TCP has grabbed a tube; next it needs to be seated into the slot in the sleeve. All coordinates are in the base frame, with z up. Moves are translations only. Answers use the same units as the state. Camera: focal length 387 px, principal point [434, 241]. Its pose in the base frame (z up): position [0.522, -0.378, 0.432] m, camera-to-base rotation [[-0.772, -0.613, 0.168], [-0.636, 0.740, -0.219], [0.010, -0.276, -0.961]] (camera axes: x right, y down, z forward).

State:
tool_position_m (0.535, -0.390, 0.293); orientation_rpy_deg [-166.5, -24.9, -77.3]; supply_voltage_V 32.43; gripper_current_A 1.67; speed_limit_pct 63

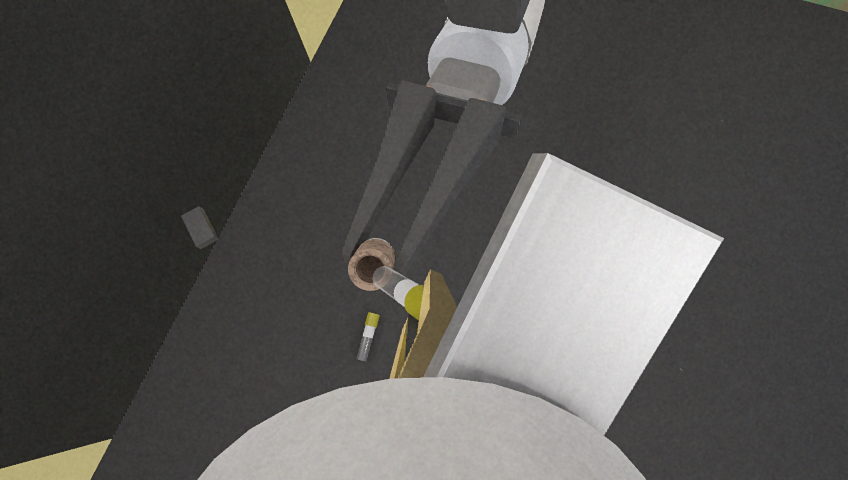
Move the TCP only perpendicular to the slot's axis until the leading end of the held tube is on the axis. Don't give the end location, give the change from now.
(0.005, 0.002, 0.001)
